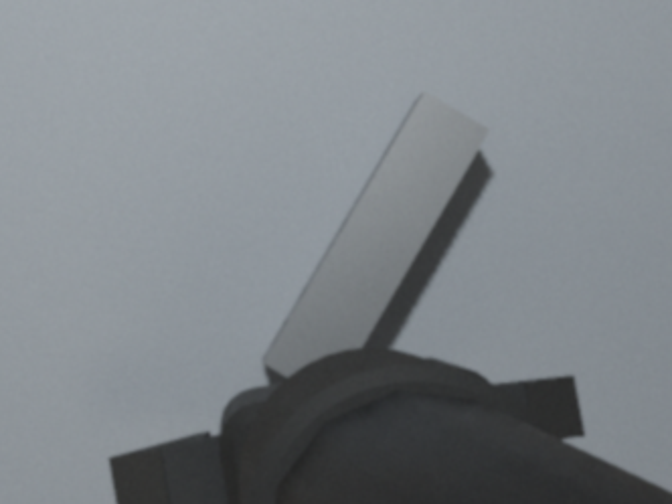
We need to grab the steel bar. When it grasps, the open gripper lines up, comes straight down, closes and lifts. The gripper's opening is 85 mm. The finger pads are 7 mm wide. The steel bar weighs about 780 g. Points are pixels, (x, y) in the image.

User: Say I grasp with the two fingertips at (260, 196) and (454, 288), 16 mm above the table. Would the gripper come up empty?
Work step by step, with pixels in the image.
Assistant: Way in: clear.
The fingers overlap it by 12 mm from their tips.
Width at the pads: 29 mm
Once gripped, the pads press on it about 5° from head-on.
Weight: about 780 g
Center of mass: (372, 247), 1 mm horizontally from the middle of where it's gripped
The pads can hold that.
Answer: No
